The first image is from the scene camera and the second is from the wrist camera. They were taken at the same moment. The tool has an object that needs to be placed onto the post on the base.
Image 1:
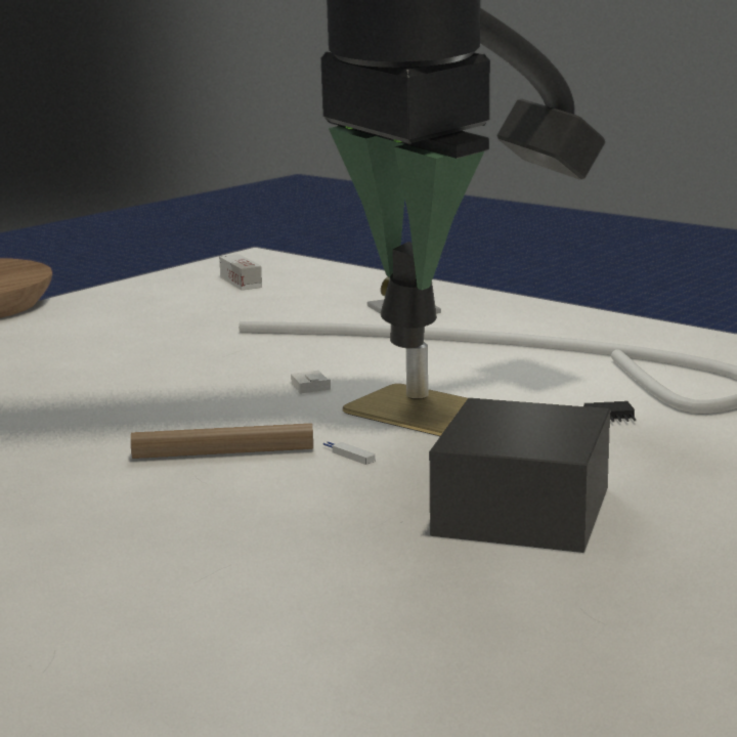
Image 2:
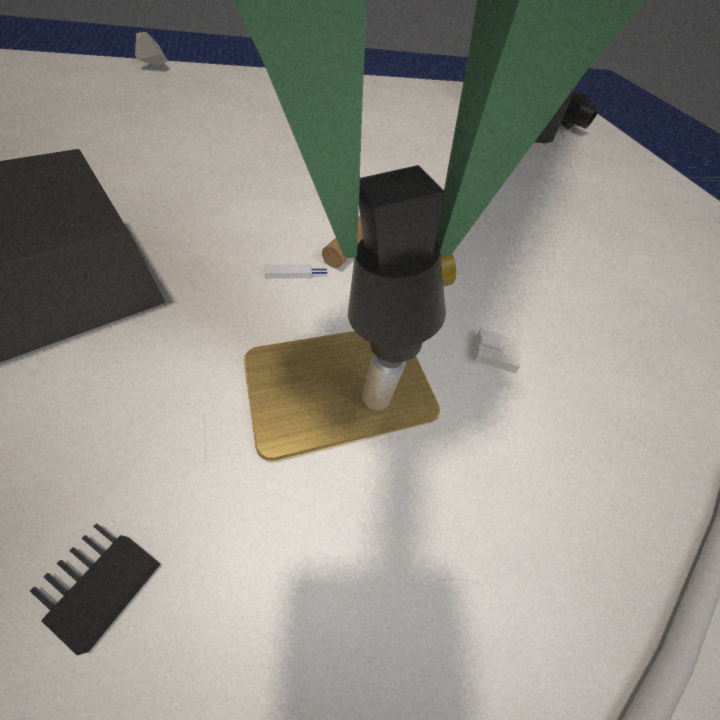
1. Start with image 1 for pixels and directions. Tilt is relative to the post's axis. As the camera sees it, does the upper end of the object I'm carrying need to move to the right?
No
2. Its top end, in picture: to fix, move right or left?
left
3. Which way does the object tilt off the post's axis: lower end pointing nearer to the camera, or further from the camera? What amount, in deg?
Further, 11 degrees
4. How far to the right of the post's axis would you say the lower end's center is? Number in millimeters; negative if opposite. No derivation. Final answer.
-4.9
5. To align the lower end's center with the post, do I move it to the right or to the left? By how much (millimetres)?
Right, 4.9 mm
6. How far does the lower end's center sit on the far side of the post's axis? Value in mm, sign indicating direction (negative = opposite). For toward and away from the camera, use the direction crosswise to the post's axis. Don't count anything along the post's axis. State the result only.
-1.5
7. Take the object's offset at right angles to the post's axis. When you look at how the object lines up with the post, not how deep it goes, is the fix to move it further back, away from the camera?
Yes
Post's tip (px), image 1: (416, 343)
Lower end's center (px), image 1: (406, 340)
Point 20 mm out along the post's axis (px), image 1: (416, 304)
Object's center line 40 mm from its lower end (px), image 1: (411, 267)
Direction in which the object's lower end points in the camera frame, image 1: [-0.05, 0.88, 0.48]
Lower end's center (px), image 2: (395, 342)
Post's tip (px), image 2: (389, 357)
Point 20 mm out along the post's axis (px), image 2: (404, 314)
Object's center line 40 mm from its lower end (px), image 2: (397, 227)
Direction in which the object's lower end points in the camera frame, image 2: [0.08, 0.61, 0.79]
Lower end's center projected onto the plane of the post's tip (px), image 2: (394, 345)
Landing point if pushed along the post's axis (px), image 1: (406, 344)
